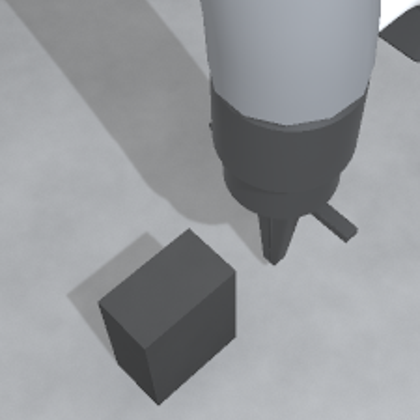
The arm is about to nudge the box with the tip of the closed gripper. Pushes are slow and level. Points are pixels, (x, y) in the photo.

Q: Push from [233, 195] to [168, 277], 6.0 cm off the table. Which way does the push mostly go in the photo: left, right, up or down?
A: down

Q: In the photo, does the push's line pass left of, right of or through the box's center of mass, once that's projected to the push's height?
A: Left of it

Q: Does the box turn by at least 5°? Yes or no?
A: Yes
